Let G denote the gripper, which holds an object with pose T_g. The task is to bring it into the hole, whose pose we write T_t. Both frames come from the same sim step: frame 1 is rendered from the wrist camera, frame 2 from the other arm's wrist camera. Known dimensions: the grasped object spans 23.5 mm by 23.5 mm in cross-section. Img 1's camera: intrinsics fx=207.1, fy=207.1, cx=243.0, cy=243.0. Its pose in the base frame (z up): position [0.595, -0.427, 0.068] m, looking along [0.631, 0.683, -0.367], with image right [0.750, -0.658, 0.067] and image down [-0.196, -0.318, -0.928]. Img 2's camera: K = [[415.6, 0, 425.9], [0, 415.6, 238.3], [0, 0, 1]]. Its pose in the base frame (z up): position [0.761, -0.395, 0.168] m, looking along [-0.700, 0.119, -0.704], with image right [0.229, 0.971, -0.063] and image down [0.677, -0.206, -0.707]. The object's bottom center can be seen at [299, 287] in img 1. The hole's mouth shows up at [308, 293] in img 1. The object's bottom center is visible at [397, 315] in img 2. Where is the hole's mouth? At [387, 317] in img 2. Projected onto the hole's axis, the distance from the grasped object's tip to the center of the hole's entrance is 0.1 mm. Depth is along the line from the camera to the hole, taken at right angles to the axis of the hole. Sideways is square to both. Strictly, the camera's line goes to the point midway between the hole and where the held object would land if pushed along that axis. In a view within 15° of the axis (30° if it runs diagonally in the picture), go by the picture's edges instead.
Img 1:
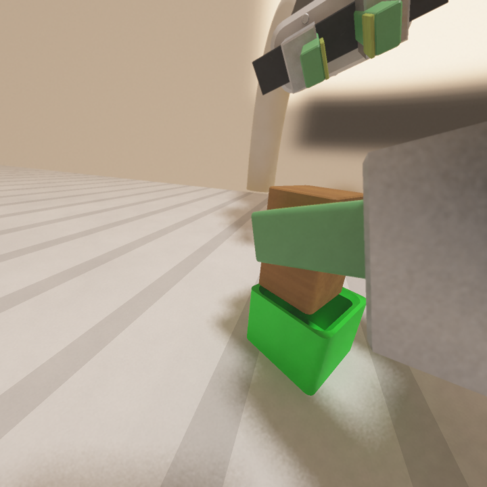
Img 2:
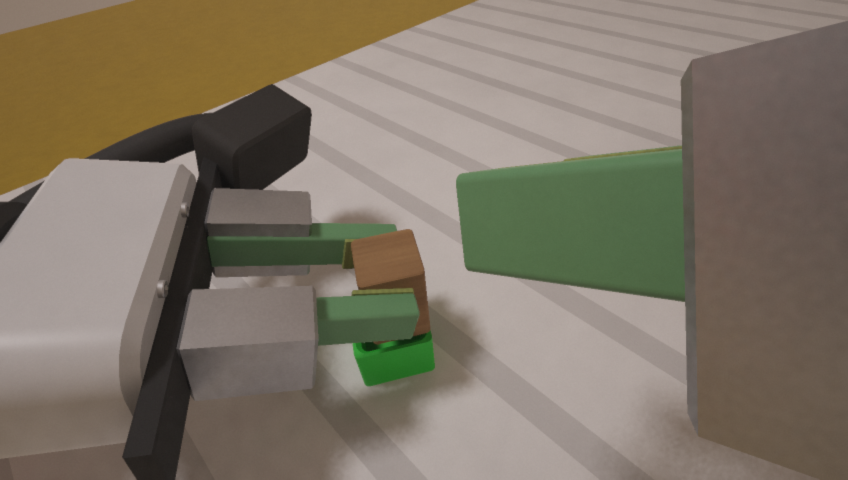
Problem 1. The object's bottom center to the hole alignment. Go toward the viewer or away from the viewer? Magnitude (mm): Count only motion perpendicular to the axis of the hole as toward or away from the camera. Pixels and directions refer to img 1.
2.2 mm toward
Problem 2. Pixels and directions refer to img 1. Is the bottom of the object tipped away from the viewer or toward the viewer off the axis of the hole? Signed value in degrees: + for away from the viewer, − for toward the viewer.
0
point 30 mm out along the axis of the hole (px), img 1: [325, 214]
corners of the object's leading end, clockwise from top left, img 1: [258, 283], [292, 268], [341, 291], [308, 316]
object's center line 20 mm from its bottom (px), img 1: [308, 239]
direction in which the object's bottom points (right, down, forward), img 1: [-0.07, 0.93, 0.37]
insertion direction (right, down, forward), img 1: [-0.07, 0.93, 0.37]
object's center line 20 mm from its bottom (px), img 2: [391, 285]
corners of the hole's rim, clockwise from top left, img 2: [354, 300], [410, 288], [423, 335], [361, 350]
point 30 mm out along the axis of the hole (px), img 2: [377, 270]
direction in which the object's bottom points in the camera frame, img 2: [0.06, 0.71, 0.70]
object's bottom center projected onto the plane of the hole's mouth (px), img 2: [397, 315]
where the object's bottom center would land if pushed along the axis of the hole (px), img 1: [299, 287]
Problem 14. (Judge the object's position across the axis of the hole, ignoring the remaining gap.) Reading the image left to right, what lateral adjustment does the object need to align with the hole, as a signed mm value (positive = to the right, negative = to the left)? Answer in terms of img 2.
-4.2 mm
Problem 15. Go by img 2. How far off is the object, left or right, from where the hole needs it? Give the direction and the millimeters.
4.2 mm right
